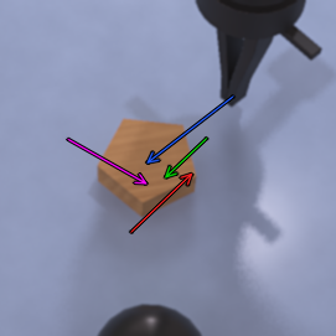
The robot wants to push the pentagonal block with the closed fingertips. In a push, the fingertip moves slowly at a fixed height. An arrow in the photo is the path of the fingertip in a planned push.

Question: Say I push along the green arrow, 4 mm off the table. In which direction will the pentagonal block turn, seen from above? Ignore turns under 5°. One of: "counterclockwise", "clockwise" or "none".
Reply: clockwise
